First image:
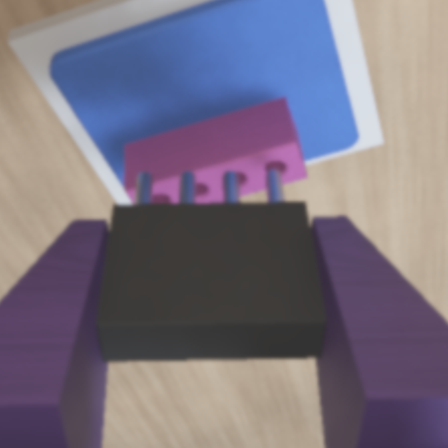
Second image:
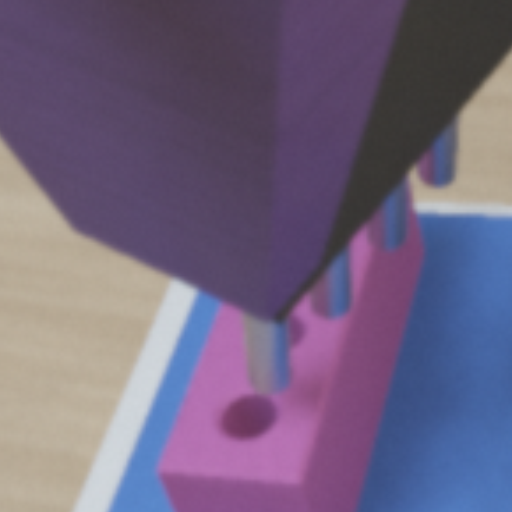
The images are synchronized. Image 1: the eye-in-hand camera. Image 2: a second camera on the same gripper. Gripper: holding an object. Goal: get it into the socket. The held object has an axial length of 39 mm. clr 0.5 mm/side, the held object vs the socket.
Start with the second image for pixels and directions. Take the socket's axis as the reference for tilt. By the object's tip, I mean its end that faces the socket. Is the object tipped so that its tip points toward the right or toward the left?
Its tip points toward the left.
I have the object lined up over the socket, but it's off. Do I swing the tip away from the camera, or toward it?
Toward the camera.
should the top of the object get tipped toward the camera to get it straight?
no
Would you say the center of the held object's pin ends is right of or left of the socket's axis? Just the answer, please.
right
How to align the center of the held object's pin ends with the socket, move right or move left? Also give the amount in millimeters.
left, 5.5 mm
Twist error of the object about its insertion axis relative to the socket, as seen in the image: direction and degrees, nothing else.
clockwise 18°
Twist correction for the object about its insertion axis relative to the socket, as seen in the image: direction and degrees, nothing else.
counterclockwise 18°
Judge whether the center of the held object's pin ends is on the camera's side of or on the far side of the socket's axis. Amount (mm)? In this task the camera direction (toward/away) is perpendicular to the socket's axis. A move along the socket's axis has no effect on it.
camera's side, 2.9 mm
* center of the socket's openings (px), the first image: x=216, y=185
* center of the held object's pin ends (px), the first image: x=209, y=177
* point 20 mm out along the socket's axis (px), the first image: x=225, y=268
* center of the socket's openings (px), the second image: x=290, y=289
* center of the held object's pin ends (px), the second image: x=359, y=269
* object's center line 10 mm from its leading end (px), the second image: x=358, y=171
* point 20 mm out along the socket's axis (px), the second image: x=233, y=90
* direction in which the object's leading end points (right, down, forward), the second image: [0.00, 0.73, 0.68]
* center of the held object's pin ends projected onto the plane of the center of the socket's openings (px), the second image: x=365, y=297
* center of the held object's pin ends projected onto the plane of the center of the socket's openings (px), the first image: x=208, y=165
